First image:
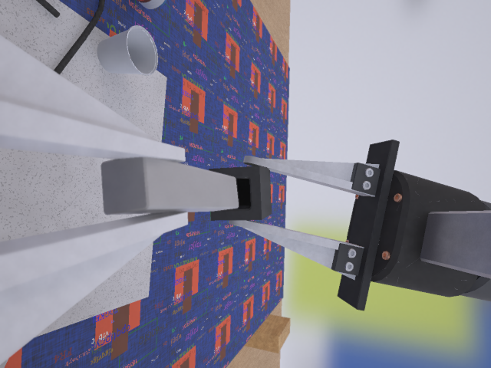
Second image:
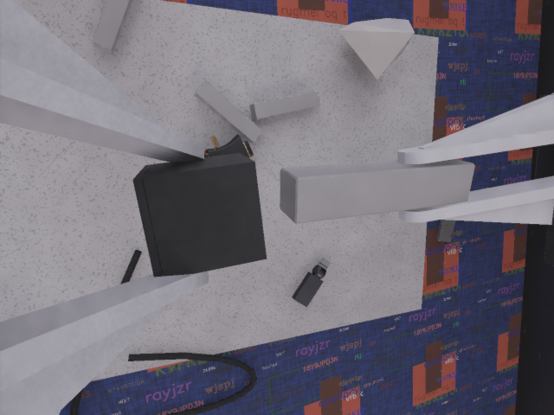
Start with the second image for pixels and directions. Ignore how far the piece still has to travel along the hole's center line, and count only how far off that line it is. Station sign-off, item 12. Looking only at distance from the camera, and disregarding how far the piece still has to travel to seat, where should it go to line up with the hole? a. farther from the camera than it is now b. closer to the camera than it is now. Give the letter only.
b
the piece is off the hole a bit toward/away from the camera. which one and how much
away, 2.2 mm
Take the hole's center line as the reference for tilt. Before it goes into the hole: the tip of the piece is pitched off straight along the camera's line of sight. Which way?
Toward the lens
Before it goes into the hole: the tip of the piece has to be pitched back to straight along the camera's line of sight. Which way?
Away from the lens
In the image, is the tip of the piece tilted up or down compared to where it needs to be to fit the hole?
up
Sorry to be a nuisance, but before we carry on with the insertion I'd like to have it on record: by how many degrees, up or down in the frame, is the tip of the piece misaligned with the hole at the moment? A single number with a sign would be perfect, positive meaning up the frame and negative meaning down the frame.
+4°
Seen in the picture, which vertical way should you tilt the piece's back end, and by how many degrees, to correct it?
Up, 4°
